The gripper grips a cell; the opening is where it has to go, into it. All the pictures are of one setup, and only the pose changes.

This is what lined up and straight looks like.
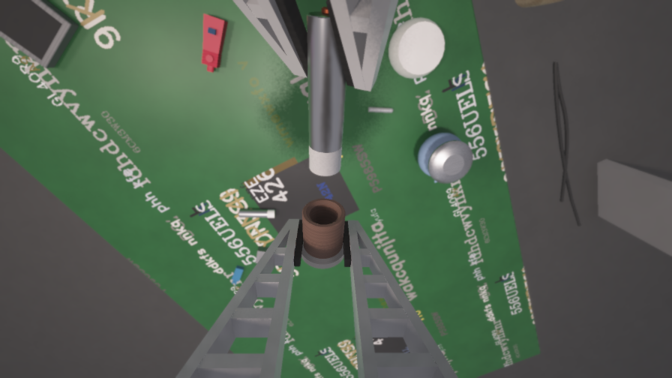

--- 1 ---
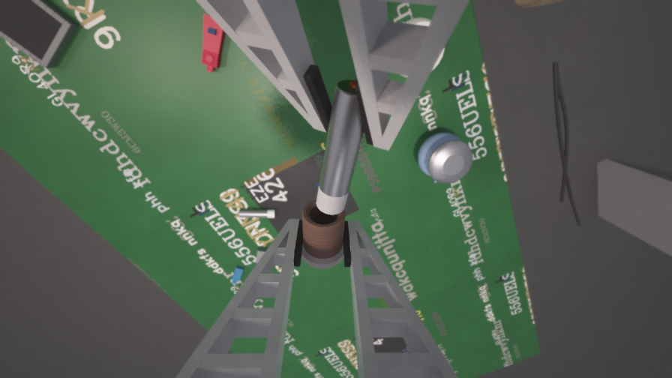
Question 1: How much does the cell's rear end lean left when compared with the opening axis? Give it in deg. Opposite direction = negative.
-7
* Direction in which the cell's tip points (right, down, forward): [-0.17, 0.74, 0.66]

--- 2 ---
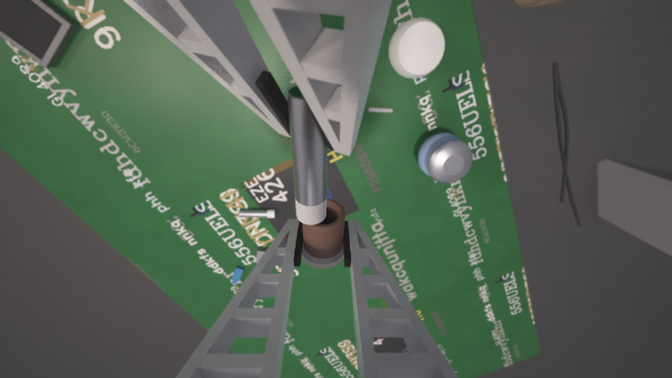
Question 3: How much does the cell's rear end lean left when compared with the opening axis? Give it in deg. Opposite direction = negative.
1
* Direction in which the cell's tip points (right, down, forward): [-0.04, 0.78, 0.63]

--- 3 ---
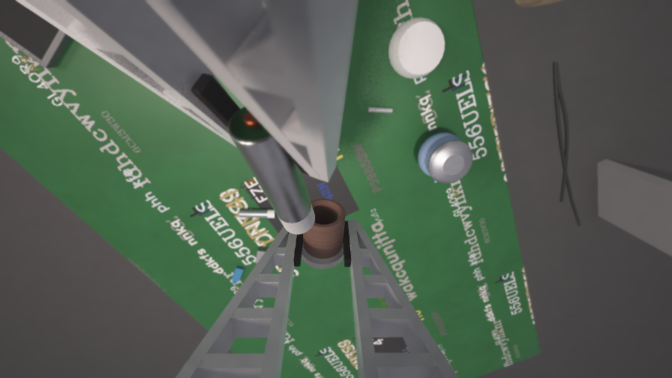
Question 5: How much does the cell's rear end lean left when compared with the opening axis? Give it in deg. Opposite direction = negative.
8
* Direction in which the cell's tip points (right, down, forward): [0.06, 0.52, 0.85]

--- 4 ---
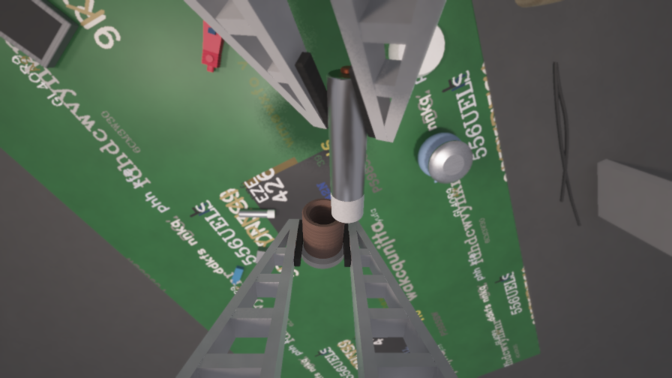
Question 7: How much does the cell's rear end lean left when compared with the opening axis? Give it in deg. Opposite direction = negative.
4
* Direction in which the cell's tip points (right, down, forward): [0.02, 0.81, 0.58]

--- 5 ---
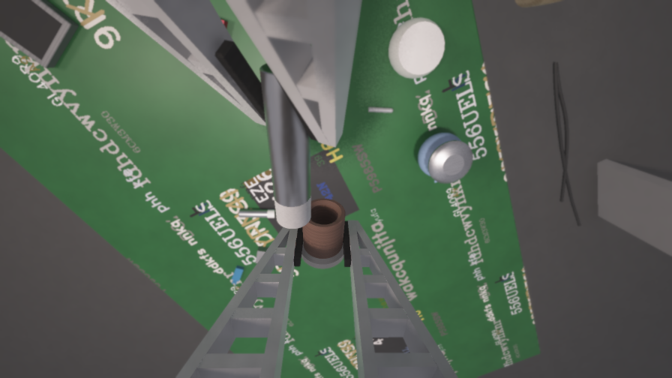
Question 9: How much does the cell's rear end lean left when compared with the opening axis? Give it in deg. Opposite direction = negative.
0
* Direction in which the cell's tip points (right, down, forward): [-0.06, 0.79, 0.61]

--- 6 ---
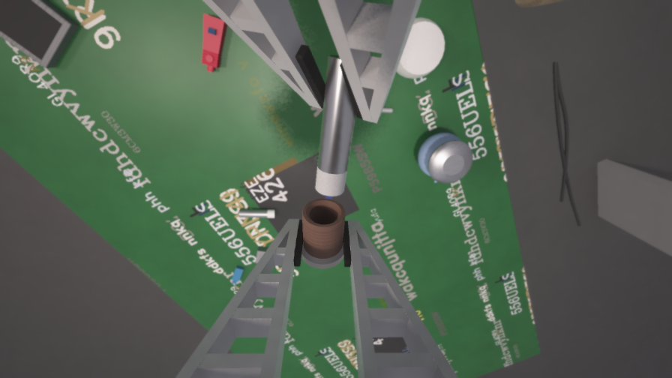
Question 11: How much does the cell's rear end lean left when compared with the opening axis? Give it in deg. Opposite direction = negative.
-4
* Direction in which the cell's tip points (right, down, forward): [-0.12, 0.87, 0.48]

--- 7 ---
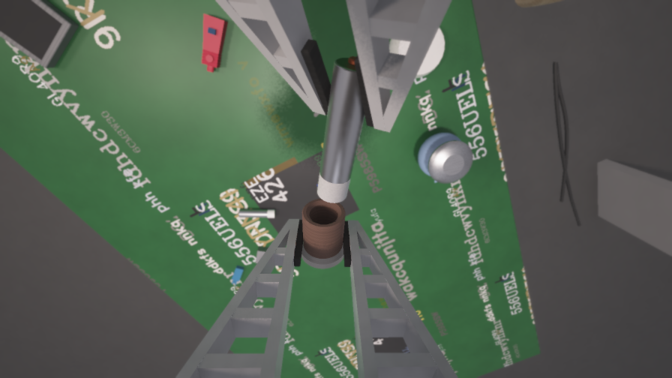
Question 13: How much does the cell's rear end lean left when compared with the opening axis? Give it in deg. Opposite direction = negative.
-5
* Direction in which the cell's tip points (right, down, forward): [-0.14, 0.75, 0.65]
